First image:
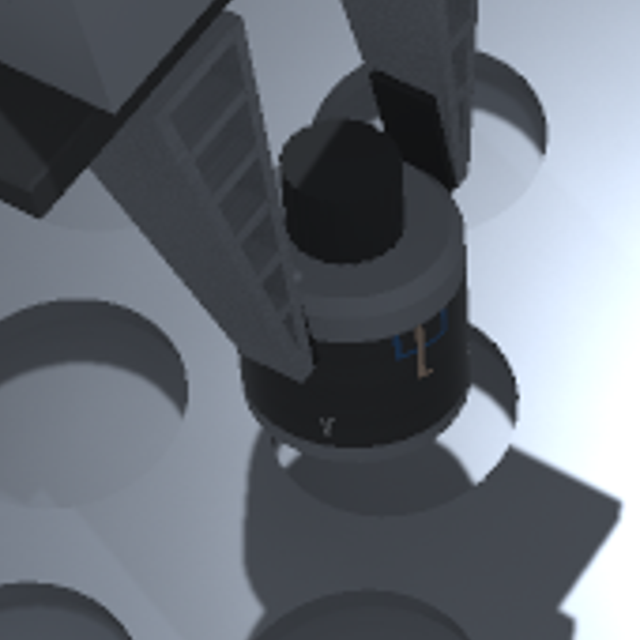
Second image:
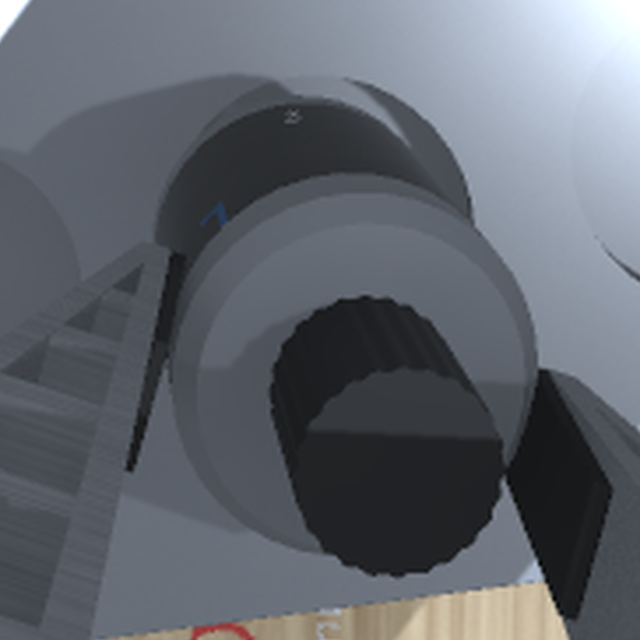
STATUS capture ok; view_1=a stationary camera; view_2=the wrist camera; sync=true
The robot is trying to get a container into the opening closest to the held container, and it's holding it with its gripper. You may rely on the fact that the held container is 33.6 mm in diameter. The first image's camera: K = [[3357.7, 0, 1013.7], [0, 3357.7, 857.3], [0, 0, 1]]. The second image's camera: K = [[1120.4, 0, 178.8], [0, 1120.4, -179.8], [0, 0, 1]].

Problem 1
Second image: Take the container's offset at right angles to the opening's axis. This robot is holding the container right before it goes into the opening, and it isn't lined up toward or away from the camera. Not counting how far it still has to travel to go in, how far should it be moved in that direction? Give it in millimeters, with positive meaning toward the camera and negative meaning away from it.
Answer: -2.8 mm
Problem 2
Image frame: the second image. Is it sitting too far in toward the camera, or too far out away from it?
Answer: Too far in toward the camera
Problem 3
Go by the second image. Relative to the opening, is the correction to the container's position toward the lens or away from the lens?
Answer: Away from the lens
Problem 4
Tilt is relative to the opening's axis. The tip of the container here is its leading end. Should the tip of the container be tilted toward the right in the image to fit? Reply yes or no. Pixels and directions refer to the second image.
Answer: yes
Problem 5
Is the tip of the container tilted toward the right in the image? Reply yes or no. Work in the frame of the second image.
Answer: no
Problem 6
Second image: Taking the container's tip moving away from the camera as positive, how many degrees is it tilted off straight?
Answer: -4°
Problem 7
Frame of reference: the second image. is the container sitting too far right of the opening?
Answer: no
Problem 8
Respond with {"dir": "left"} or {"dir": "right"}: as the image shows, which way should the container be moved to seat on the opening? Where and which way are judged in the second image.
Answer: {"dir": "right"}
